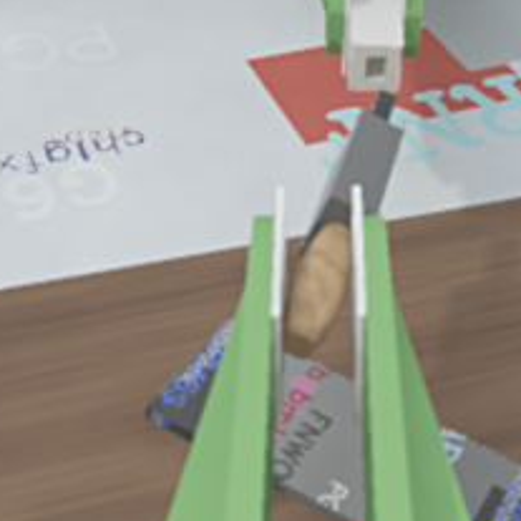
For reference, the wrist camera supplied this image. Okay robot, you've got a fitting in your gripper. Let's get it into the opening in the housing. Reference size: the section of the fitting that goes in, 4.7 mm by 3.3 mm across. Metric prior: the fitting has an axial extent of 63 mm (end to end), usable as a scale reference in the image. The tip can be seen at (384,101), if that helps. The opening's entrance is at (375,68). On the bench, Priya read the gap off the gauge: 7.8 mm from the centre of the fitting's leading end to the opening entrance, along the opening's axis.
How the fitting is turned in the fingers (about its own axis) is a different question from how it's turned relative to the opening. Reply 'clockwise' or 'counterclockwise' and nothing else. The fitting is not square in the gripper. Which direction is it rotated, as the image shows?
clockwise
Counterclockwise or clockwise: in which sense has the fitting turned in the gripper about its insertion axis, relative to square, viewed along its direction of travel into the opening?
Clockwise
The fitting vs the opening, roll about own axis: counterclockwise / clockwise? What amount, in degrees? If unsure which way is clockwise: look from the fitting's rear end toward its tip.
Unclear from this view: probably between 45° clockwise and 16° clockwise. I'd look again from closer, or from another side.
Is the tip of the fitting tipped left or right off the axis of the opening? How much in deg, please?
right, 13°
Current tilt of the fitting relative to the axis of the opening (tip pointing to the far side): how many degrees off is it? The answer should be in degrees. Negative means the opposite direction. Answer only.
+2
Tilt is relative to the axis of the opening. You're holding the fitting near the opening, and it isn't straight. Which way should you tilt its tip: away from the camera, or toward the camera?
toward
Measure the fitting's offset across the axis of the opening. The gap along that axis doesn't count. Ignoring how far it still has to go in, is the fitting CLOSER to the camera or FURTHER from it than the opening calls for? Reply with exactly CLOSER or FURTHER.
FURTHER
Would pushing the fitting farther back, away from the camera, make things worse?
Yes
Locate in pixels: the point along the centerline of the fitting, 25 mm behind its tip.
(355,183)
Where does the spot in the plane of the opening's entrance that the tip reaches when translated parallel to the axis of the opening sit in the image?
(382,77)
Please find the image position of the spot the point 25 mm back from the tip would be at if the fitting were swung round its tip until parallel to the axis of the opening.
(389,189)
